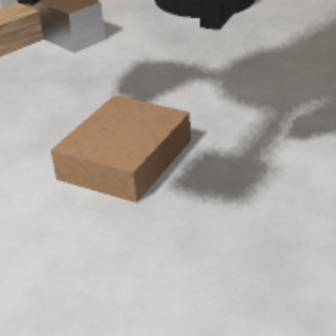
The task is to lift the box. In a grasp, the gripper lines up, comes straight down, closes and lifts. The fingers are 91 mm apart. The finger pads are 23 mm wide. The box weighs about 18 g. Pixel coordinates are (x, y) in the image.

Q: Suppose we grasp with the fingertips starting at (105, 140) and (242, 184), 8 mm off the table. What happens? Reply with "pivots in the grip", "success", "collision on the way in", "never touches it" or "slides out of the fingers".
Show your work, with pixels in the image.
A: Way in: a finger hits the box at (112, 113).
Answer: collision on the way in
